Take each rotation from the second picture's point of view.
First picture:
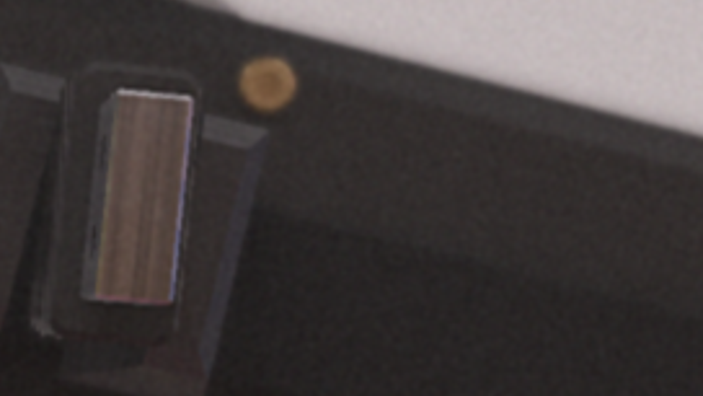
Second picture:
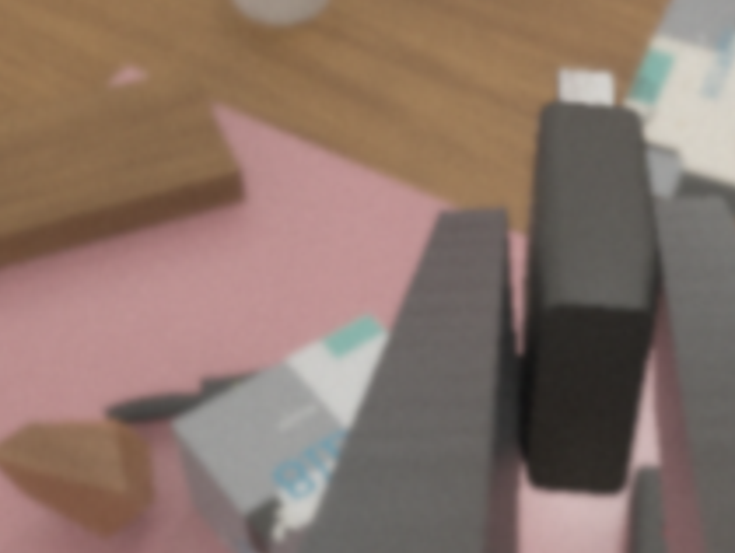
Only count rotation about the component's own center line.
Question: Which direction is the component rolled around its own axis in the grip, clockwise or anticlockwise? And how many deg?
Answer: clockwise, 8.4 degrees
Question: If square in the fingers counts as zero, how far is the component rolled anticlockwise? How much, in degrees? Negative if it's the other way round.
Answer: -8.4
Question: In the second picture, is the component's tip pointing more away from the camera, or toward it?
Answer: away
